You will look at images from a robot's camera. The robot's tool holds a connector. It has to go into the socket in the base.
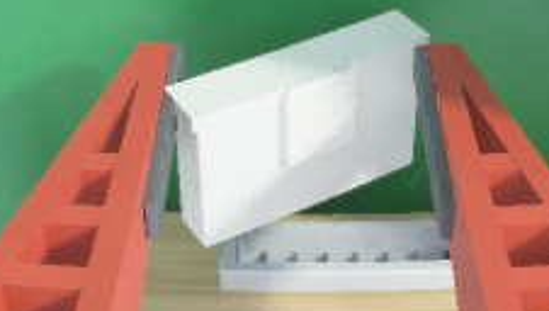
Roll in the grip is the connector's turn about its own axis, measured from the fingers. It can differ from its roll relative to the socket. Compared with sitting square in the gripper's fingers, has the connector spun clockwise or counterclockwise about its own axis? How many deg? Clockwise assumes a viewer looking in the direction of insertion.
counterclockwise, 32°
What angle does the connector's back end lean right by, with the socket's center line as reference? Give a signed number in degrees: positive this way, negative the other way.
0
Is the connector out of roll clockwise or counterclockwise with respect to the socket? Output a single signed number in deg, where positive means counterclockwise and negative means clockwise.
32
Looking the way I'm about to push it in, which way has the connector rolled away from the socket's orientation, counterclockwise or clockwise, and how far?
Counterclockwise, 32°.
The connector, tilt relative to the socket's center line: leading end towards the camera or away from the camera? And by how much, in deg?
away, 2°
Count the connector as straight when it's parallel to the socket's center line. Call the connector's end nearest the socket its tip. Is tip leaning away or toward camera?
away
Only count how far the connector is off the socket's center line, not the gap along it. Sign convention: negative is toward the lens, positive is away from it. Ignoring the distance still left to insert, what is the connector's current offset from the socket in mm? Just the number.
1
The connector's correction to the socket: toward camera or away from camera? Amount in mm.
Toward camera, 1 mm.
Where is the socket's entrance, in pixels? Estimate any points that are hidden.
(356, 245)
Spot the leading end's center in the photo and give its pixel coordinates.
(301, 191)
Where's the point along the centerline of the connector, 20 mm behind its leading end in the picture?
(301, 71)
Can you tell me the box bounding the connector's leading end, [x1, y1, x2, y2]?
[180, 138, 413, 249]
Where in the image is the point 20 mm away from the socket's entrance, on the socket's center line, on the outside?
(360, 130)
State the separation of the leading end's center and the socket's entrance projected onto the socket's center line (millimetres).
9 mm
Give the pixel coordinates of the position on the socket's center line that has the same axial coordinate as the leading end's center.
(357, 197)
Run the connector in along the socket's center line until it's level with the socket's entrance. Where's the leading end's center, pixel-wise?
(301, 239)
